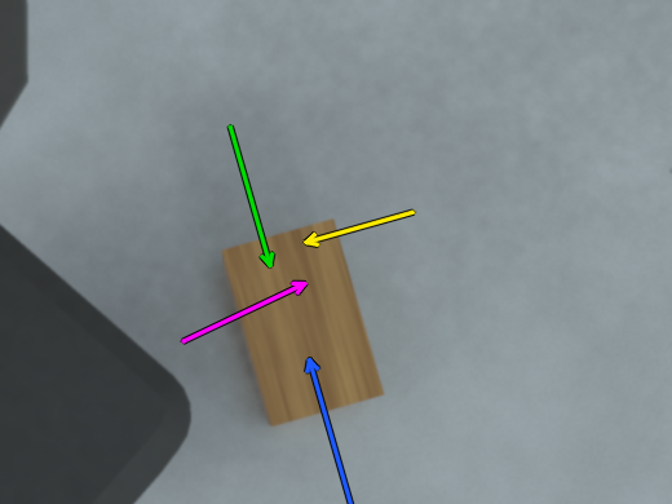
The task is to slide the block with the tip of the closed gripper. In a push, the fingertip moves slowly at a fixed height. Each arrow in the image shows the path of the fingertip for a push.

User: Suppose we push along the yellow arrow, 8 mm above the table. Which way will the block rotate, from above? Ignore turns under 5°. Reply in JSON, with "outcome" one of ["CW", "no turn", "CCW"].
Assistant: {"outcome": "CCW"}
